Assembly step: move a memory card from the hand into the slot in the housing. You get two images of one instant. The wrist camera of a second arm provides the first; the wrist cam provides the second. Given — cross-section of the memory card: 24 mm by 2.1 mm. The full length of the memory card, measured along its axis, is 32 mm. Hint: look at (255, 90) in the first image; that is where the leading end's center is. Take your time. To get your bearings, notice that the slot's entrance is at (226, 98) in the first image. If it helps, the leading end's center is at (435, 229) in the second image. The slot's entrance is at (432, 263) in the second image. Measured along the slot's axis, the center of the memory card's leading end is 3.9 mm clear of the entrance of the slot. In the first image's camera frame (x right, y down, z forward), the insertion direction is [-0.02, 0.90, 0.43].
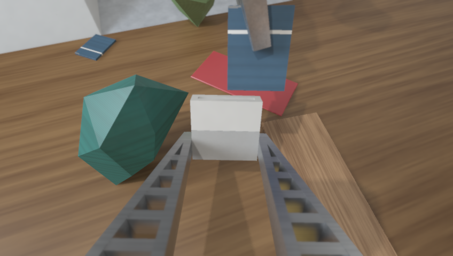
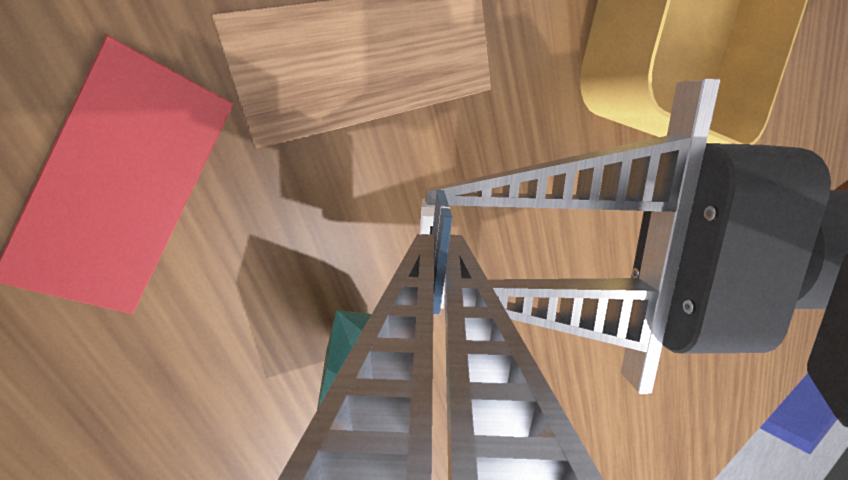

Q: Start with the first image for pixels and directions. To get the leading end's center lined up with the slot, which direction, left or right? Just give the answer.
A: Left
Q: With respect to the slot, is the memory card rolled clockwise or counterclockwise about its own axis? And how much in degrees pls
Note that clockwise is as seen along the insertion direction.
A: Clockwise, 3°
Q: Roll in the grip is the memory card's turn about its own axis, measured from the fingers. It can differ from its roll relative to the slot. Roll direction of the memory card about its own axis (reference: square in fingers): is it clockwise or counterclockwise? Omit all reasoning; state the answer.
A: Clockwise
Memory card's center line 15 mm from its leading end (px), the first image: (257, 53)
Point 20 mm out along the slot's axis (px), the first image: (227, 50)
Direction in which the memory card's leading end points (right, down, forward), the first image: [0.00, 0.89, 0.45]
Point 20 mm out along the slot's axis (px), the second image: (433, 288)
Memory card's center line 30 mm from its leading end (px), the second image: (441, 264)
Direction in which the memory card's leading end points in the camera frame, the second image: [0.00, -0.30, 0.95]
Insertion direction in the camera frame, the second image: [0.03, -0.28, 0.96]
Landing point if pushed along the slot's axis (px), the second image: (435, 225)
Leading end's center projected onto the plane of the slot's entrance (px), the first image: (254, 99)
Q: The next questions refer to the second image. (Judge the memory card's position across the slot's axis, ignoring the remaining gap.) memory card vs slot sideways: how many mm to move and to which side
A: 1 mm, left
